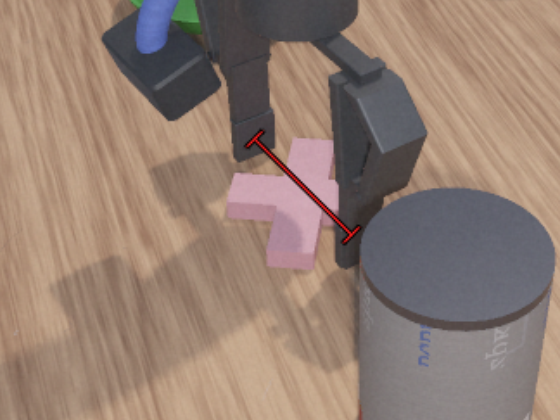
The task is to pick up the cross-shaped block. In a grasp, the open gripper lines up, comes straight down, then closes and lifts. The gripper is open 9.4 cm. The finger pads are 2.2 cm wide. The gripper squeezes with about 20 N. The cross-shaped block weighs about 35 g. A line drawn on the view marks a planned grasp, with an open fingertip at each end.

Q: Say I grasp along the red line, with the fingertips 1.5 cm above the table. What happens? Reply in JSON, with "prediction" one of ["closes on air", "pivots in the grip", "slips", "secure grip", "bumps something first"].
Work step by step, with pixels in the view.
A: Open fingertips: [254, 139] and [351, 234]
Way in: clear.
Between the pads: nothing. They close 0.4 cm short of it.
Answer: {"prediction": "closes on air"}
